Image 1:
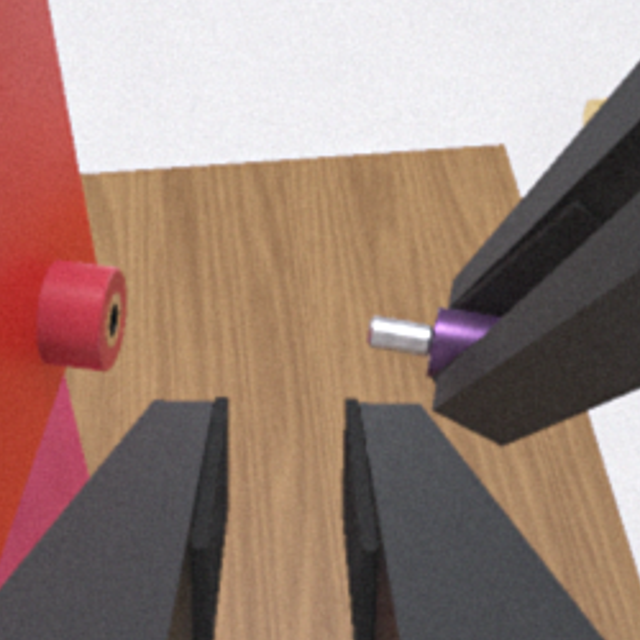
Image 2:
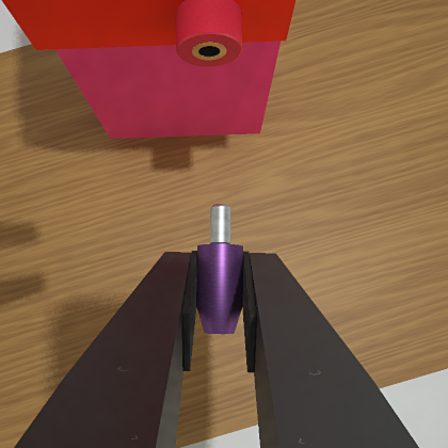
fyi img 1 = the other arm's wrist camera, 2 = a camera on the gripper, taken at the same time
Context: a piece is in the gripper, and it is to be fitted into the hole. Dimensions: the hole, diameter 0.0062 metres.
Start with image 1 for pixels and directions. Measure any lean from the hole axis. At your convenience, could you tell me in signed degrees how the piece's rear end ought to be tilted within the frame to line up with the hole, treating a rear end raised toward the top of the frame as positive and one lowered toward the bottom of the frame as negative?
+3°
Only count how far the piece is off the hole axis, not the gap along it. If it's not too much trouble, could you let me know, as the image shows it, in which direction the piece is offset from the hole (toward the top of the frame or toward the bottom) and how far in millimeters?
Toward the top of the frame, 3.6 mm
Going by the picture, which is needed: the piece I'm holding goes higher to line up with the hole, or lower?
lower
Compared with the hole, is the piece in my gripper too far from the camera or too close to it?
It's too close to the camera.
